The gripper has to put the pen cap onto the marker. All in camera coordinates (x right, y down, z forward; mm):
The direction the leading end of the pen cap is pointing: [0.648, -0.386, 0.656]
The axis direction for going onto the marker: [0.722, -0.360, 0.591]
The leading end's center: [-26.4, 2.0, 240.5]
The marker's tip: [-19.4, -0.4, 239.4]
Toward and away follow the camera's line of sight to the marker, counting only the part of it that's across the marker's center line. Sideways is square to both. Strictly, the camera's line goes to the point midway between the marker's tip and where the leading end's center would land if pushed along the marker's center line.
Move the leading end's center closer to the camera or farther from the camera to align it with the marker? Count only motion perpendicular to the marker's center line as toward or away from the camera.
closer

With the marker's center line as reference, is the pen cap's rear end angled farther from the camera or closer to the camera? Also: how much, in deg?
5 degrees closer

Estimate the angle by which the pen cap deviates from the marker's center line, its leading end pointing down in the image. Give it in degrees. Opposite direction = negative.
-3
